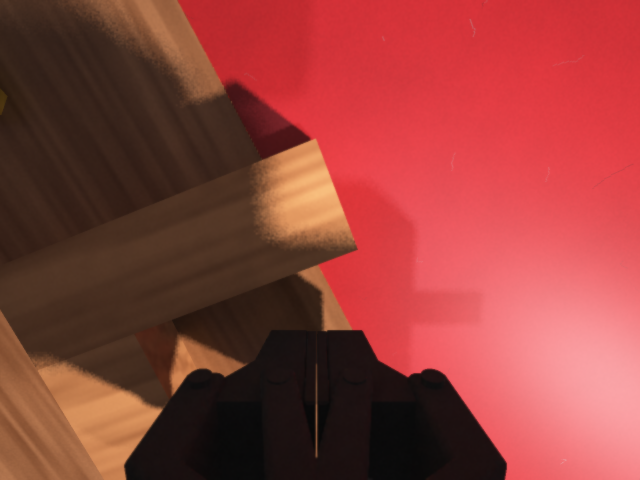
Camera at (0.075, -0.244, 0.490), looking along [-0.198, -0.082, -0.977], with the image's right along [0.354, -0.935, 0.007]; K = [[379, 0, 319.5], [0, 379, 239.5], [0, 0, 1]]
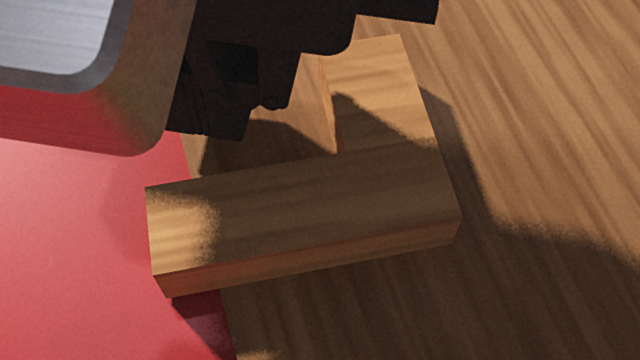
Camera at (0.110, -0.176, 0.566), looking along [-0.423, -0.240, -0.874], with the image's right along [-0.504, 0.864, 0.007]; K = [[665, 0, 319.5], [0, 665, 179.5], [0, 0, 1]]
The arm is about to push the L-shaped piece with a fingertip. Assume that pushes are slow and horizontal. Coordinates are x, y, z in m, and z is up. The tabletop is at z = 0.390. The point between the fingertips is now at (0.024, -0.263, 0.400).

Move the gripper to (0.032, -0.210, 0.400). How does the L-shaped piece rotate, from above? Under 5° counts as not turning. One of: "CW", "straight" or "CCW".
CCW
